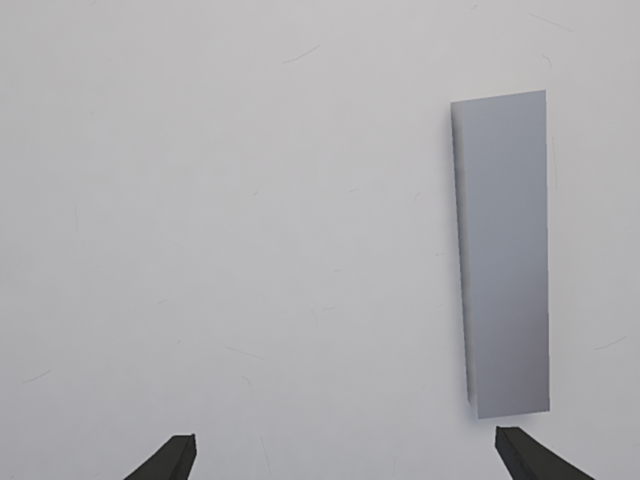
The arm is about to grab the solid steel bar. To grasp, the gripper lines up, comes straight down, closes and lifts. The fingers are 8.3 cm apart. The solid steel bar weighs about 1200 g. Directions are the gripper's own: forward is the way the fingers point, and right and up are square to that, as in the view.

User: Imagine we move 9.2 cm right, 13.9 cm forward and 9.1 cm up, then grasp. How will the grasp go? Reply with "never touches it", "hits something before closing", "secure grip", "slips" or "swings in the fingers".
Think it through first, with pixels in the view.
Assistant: Open fingertips: (426, 108) and (586, 104)
Their height above the table: 0.9 cm
Way in: clear.
The fingers overlap it by 1.1 cm from their tips.
Width at the pads: 4.1 cm
Once gripped, the pads press on it head-on.
Weight: about 1200 g
Center of mass: (502, 263), 8.5 cm horizontally from the middle of where it's gripped
That's more twist than the pads can resist.
Answer: swings in the fingers
